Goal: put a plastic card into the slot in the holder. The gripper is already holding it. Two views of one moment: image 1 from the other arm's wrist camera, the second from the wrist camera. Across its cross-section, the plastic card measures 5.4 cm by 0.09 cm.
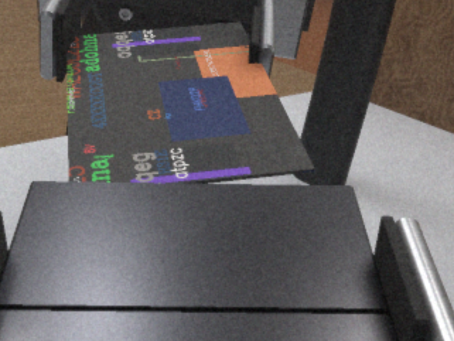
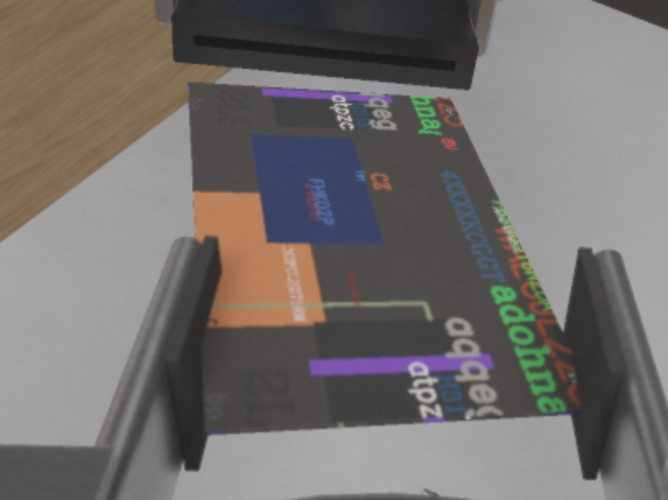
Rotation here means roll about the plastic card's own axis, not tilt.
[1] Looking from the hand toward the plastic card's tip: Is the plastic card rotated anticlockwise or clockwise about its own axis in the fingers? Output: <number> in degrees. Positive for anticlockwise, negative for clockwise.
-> -9
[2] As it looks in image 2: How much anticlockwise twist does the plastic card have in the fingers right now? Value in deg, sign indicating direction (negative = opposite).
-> -9
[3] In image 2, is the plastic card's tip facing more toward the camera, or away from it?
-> Away
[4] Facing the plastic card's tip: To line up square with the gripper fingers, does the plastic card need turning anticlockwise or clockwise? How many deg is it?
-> Clockwise, 9°
